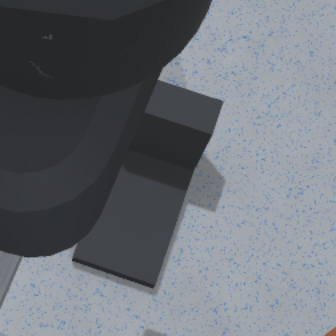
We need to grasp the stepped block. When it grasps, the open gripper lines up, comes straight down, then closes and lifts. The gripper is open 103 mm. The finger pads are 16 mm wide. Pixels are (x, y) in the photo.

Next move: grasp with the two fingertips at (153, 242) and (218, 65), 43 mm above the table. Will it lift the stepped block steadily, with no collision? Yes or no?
Yes
